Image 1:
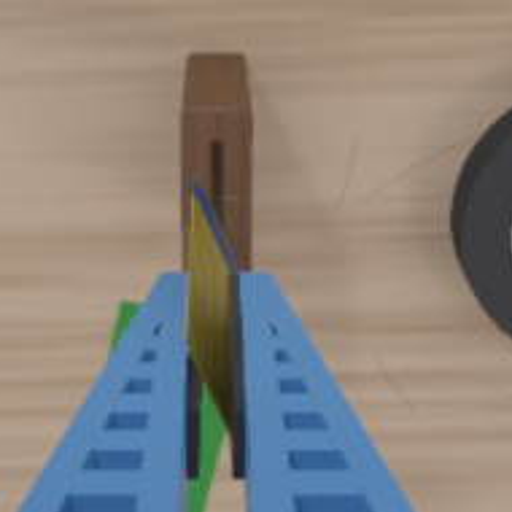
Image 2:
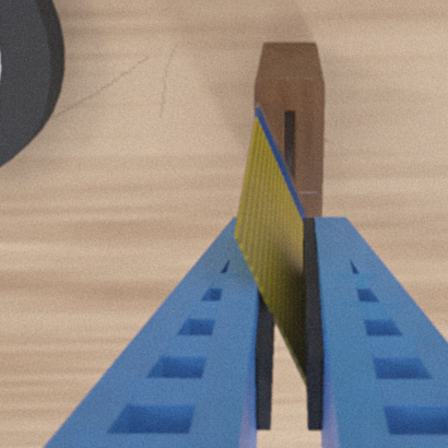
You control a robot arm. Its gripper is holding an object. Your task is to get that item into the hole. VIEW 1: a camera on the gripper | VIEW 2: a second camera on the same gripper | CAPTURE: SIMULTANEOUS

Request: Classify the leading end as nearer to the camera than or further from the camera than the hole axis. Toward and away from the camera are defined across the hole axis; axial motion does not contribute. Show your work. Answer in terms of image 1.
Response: Image 1: leading end at x=221, y=231, hole at x=216, y=210
Image 2: leading end at x=284, y=163, hole at x=289, y=179
Let g be the gap along the axis, d the offset away from image 1's camera, and s the offset to the right in image 1
s ≈ 0.8 mm
In image 1 it looks 3.6 mm out along the axis: 0.37 g + 0.93 d - 0.01 s = 3.6
In image 2 it looks -2.7 mm out along the axis: 0.32 g - 0.95 d + 0.01 s = -2.7
Solving: g = 1.4 mm, d = 3.3 mm
=> Further
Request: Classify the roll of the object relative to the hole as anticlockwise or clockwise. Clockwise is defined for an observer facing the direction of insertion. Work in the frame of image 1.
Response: Anticlockwise
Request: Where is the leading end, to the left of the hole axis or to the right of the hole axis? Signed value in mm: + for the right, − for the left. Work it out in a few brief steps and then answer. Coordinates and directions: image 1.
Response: Leading end at x=221, y=231, hole at x=216, y=210
Gap along the axis ≈ 1.3 mm
Pushed straight in, it lands at x=221, y=228
Its miss has a component of 4.6 px to the right
Scale that way ≈ 5.9 px/mm
Offset = 4.6 / 5.9 = 0.8 mm
=> +0.8
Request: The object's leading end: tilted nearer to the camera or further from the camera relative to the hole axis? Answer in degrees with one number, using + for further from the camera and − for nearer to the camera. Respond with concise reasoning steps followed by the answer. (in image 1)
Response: Leading end at x=221, y=231
50 mm back along its center line: x=223, y=391
If it were straight, that would be at x=223, y=391
The difference has a component of 0.0 px nearer to the camera
At about 7.14 px/mm, that's 0.0 / 7.14 = 0.0 mm
Its tail end leans asin(0.0 / 50) = 0° that way
=> 0
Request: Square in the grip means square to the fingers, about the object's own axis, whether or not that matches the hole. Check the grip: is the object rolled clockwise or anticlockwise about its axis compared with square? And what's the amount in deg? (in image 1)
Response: 22° anticlockwise
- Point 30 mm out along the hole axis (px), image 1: x=216, y=289
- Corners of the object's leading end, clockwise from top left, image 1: x=193, y=174, x=197, y=172, x=248, y=287, x=244, y=289
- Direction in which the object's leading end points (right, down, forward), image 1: [0.00, -0.26, 0.96]
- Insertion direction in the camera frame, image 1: [0.00, -0.26, 0.96]
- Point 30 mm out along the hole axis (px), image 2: x=288, y=248
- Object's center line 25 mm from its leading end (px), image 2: x=283, y=216
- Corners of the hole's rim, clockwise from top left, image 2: x=284, y=111, x=294, y=111, x=294, y=242, x=284, y=242
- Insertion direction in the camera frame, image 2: [0.00, -0.40, 0.92]
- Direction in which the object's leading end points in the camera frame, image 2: [0.00, -0.40, 0.92]
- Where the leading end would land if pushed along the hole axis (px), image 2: x=284, y=161
